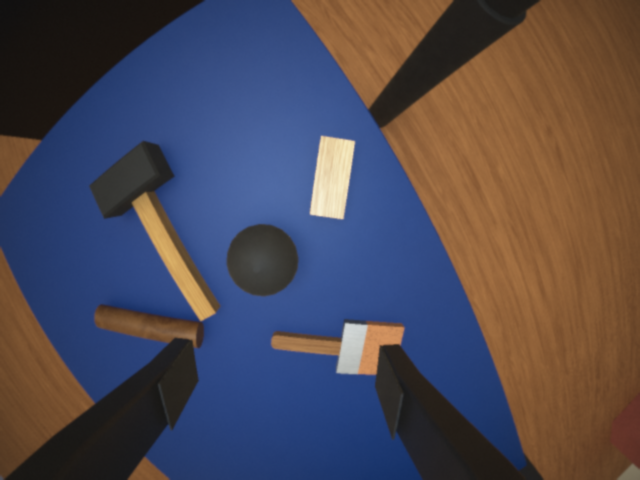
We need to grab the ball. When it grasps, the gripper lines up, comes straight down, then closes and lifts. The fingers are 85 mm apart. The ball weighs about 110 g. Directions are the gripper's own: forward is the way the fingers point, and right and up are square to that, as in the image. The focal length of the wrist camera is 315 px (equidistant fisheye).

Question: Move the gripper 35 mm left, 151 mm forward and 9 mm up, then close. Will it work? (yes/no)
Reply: no
